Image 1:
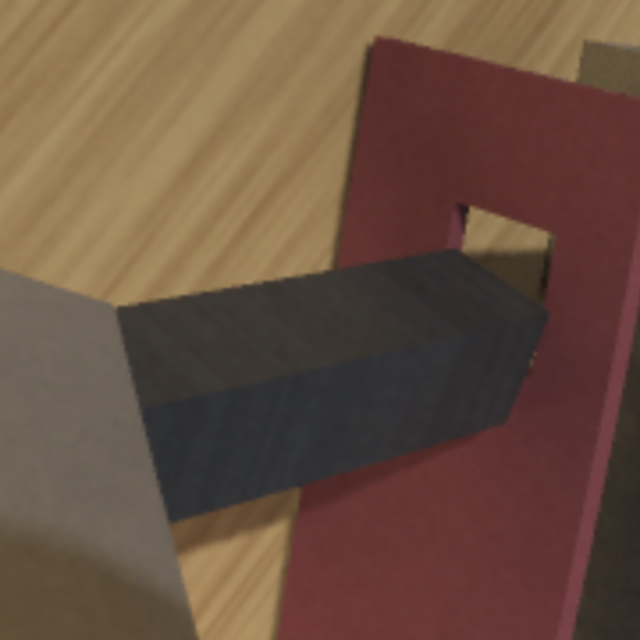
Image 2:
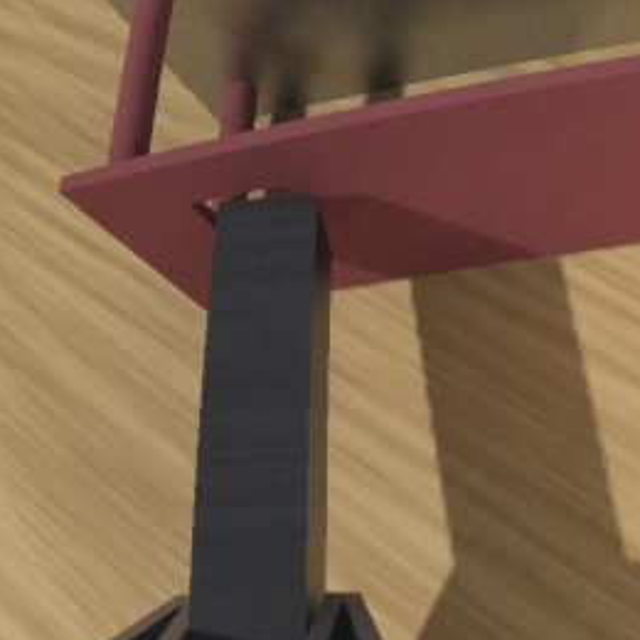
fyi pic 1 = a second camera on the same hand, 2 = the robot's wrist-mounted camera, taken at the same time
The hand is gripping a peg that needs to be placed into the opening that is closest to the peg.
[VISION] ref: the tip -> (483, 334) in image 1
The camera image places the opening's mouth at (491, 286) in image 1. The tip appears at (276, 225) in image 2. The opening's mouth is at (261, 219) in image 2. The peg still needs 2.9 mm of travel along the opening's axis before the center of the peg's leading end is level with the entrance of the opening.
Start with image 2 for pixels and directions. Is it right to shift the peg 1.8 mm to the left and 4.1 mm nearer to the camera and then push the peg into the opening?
Not yet. That move goes the wrong way. Swing the peg's tail end 8° further from the camera, pivoting on its tip. Roll it 16° anticlockwise, as seen from its tail end. Move the peg 1.8 mm to the left and 4.1 mm further from the camera. Then slide it straight in.

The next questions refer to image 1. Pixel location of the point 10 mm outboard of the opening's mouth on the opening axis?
(411, 289)

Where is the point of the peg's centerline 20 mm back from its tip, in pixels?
(329, 372)

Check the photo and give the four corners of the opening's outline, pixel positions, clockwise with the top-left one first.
(454, 201), (556, 234), (530, 375), (431, 335)

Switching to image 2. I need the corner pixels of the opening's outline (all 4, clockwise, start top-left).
(189, 204), (285, 184), (331, 234), (239, 251)

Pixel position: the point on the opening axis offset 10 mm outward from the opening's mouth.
(255, 294)

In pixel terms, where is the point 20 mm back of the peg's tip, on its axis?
(268, 374)

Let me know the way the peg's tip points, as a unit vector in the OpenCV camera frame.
[-0.07, -0.89, 0.46]

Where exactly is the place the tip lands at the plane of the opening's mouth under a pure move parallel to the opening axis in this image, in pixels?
(278, 204)

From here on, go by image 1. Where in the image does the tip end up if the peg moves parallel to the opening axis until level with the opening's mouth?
(505, 333)

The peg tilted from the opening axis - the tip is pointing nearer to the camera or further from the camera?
Further

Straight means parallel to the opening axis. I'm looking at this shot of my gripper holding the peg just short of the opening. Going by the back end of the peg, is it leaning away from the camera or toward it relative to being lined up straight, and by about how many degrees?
Toward the camera, 5°
